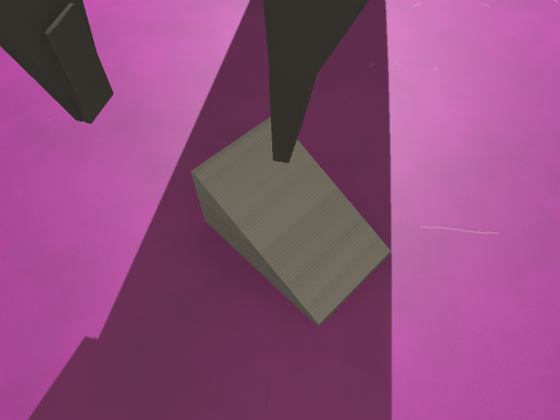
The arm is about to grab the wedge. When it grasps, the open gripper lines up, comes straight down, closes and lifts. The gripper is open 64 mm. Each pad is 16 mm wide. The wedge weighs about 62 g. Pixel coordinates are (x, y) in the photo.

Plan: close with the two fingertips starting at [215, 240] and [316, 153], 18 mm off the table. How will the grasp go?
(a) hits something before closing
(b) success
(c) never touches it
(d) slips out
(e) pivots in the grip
b
